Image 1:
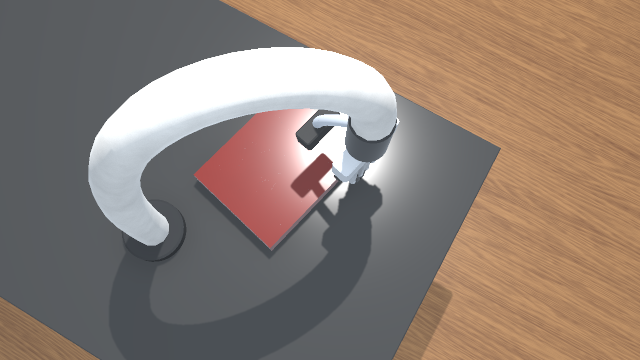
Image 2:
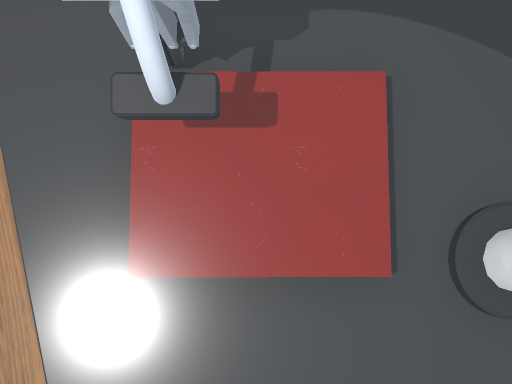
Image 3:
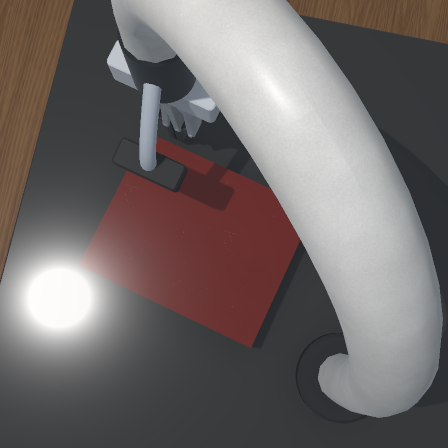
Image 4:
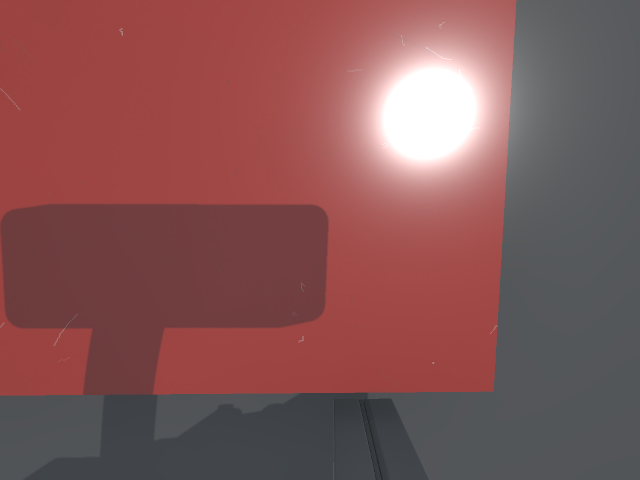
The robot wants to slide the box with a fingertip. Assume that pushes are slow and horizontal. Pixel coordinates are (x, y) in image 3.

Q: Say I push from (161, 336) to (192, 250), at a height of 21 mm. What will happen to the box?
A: It slides along with almost no turn.
